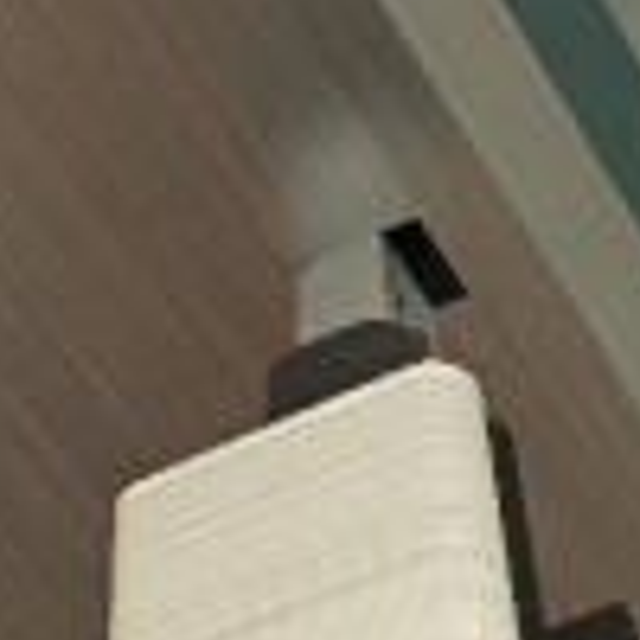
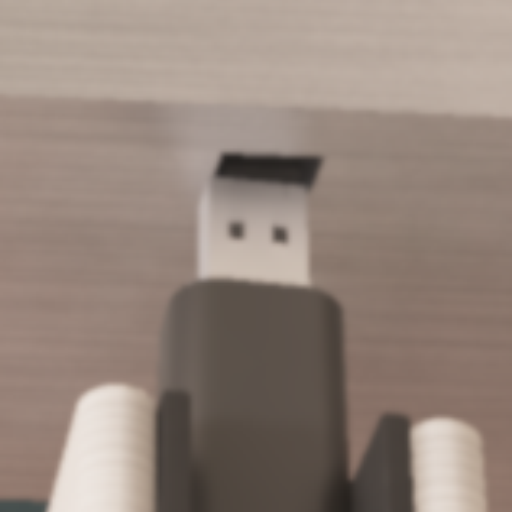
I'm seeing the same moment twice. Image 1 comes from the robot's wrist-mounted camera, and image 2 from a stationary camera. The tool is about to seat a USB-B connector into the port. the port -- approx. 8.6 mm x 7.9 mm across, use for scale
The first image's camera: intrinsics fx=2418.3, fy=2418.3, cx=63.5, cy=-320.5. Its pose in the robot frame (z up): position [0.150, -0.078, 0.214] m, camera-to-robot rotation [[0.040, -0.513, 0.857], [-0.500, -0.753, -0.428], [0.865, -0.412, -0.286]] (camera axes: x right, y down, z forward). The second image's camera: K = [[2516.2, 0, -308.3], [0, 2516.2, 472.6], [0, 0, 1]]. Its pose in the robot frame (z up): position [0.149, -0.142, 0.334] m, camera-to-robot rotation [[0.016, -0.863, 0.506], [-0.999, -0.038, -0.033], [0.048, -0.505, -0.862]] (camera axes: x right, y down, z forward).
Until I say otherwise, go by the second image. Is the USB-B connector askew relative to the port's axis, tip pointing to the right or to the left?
Right

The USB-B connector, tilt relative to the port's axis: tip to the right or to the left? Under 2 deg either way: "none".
Right

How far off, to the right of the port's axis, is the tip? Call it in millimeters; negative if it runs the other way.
-1

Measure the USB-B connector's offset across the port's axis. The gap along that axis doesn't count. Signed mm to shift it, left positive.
-1 mm

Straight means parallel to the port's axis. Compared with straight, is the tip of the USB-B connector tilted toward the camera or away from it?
The tip is tilted 4° away from the camera.

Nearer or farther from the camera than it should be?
farther

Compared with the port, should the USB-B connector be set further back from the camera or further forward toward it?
Further forward

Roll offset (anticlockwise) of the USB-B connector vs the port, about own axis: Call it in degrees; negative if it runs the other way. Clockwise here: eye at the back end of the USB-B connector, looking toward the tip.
1
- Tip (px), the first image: (359, 288)
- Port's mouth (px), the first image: (394, 275)
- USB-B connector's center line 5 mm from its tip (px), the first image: (364, 335)
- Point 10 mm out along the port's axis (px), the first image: (405, 382)
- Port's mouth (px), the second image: (261, 183)
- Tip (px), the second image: (247, 207)
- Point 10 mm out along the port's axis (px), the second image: (273, 282)
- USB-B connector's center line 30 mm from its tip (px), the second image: (252, 506)
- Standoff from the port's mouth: 1 mm
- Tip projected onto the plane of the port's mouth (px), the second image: (247, 200)
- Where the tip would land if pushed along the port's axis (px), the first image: (359, 281)
